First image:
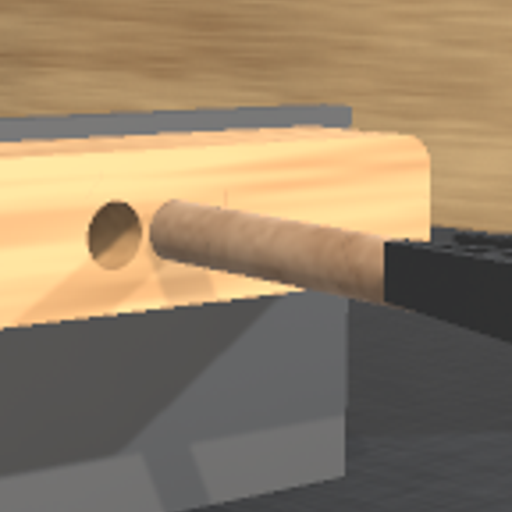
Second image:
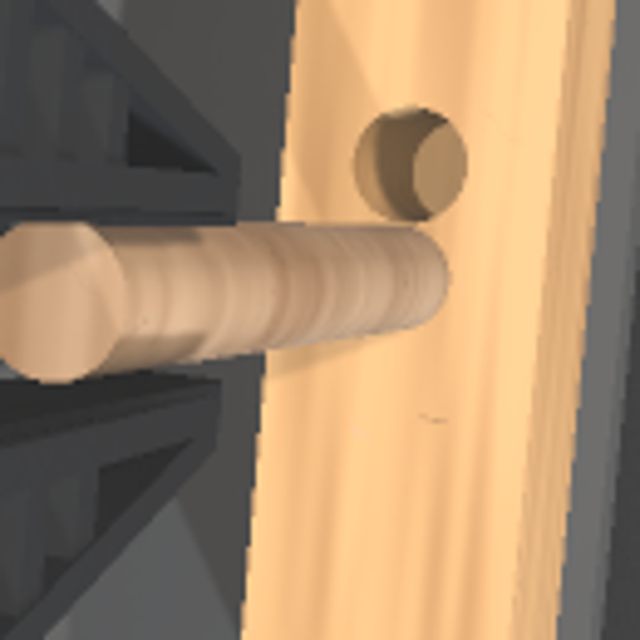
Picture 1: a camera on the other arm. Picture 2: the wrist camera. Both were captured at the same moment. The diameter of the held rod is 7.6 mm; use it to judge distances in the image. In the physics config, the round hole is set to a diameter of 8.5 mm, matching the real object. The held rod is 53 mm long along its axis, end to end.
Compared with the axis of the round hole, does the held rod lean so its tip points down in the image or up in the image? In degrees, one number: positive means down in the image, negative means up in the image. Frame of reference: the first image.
-1
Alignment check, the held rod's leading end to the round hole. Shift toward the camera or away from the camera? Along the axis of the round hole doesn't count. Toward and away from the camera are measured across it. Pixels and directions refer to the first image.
Toward
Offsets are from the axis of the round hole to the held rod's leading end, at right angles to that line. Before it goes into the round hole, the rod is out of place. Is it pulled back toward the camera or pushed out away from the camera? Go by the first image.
Pushed out
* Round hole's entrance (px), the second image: [409, 165]
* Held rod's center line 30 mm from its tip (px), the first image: [344, 263]
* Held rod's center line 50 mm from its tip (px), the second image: [78, 297]
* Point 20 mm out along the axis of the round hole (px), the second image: [322, 153]
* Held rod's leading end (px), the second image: [397, 277]
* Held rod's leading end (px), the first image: [172, 230]
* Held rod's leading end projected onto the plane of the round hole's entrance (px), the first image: [166, 228]
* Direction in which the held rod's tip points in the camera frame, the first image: [-0.69, -0.06, 0.72]
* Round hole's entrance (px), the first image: [114, 235]
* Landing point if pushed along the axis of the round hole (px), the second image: [402, 277]
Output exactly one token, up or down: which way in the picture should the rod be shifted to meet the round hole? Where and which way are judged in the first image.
down
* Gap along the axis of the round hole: 1.3 mm
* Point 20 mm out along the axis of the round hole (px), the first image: [224, 253]
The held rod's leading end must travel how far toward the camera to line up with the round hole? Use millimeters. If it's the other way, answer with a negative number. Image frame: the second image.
0.2
